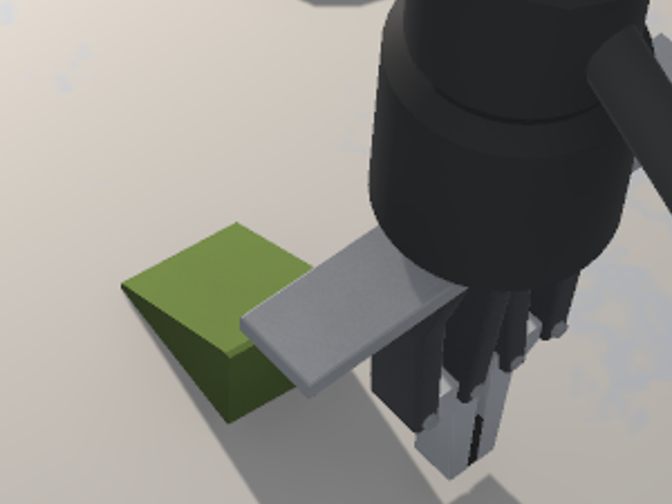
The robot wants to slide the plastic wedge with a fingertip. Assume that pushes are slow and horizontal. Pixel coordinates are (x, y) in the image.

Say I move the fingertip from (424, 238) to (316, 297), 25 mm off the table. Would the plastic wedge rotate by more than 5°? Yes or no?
Yes
